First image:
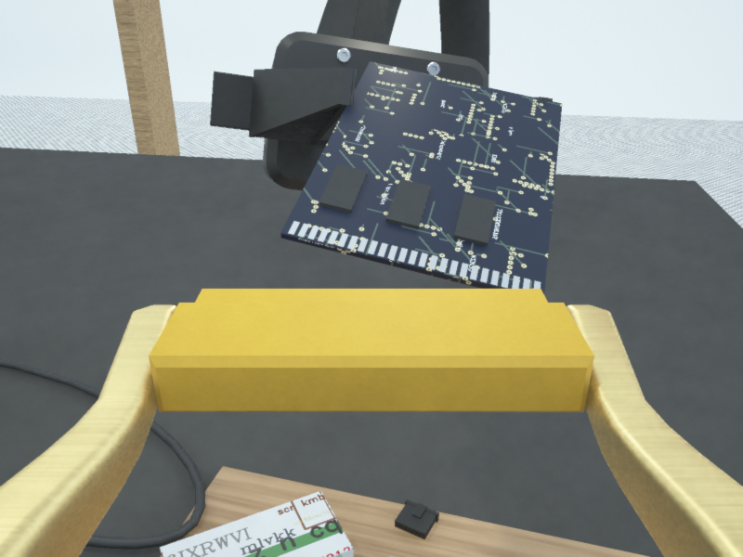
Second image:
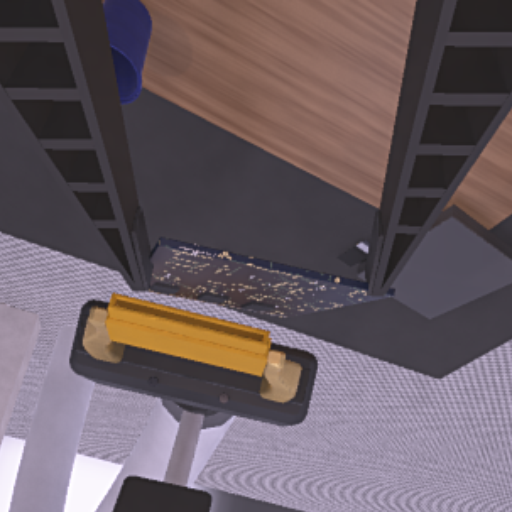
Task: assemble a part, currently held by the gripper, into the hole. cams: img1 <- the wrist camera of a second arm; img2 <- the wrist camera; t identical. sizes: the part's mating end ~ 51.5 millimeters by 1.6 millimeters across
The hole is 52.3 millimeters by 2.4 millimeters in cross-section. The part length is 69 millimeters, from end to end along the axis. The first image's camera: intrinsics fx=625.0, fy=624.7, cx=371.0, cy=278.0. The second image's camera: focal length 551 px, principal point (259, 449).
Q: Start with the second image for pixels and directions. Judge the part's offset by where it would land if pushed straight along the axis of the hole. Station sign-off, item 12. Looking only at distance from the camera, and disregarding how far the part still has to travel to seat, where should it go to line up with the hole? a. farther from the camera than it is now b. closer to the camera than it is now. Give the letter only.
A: a
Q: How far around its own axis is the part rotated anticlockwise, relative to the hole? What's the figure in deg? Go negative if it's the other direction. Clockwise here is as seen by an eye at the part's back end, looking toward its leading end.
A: +8
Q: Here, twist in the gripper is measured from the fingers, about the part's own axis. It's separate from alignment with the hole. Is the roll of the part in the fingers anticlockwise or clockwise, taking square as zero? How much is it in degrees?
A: clockwise, 7°
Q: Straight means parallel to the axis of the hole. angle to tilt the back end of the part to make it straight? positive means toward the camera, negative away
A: -23°
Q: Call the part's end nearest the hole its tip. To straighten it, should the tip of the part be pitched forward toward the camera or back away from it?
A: The tip should be pitched forward toward the camera.
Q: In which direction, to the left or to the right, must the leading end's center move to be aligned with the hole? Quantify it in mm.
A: left, 7 mm
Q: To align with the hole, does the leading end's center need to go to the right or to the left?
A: left
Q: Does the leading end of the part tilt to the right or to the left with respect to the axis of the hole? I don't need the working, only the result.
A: left
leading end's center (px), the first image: (408, 267)
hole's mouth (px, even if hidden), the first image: (371, 304)
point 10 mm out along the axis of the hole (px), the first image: (371, 278)
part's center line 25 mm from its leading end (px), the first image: (433, 187)
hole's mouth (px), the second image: (190, 319)
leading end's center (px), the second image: (212, 301)
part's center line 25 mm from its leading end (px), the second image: (232, 292)
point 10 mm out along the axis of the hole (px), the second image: (190, 304)
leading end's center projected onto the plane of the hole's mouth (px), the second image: (210, 323)
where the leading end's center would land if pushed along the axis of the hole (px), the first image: (413, 305)
